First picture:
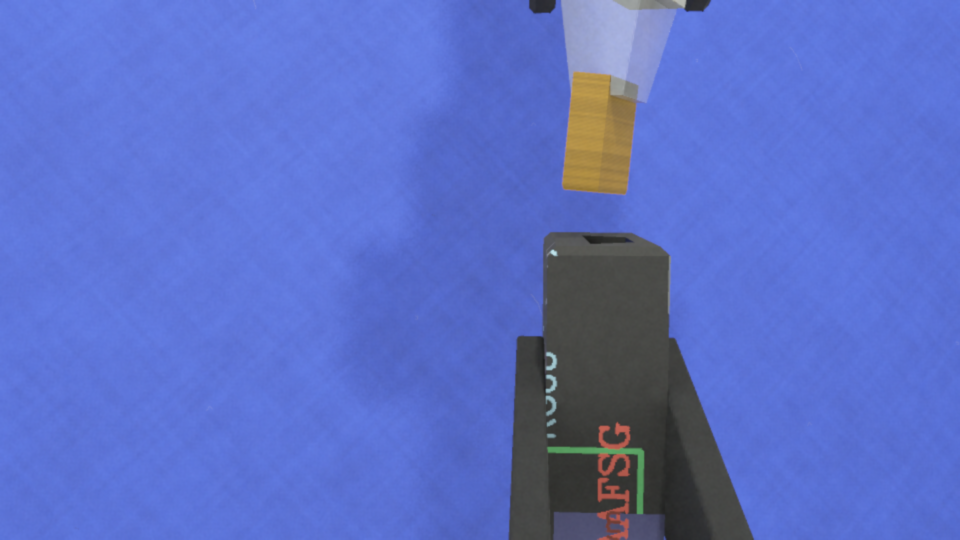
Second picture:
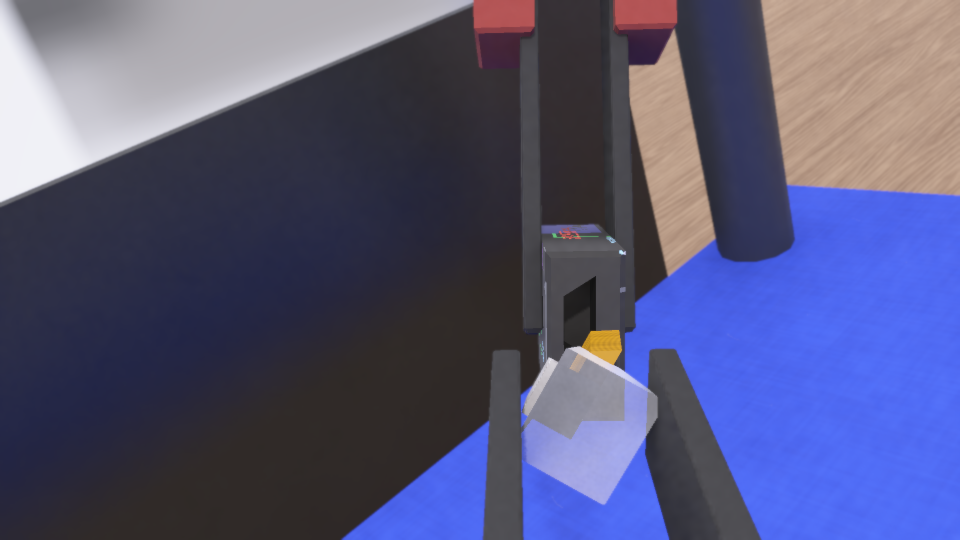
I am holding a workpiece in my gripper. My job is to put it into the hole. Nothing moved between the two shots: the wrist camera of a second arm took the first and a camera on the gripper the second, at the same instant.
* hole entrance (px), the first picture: [607, 239]
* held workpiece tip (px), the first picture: [599, 192]
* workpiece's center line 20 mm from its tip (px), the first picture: [612, 69]
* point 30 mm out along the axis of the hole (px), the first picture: [610, 46]
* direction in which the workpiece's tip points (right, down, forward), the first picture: [-0.09, 0.99, 0.11]
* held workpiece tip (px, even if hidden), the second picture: [587, 360]
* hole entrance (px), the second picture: [579, 325]
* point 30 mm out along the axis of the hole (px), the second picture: [592, 360]
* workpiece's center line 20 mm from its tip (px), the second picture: [586, 387]
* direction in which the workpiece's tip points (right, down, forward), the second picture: [0.13, -0.14, 0.98]
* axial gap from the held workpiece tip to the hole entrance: 7.3 mm
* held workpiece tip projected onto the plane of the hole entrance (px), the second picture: [584, 351]
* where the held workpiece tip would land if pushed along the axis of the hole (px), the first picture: [598, 237]

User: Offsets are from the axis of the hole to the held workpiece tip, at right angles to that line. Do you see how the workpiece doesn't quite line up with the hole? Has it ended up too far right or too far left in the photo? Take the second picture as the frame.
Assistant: It's ended up too far right.

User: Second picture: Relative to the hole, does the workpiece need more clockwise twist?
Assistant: No.

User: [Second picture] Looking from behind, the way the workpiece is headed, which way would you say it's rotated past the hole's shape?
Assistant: Clockwise.

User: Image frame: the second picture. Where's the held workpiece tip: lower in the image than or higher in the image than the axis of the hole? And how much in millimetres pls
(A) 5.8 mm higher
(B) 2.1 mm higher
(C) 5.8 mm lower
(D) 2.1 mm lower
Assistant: C

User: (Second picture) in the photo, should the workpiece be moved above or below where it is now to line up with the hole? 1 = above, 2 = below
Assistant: 1

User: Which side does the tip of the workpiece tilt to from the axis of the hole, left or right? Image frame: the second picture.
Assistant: right

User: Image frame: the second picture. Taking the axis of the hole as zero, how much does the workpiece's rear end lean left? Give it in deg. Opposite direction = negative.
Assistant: +5.2
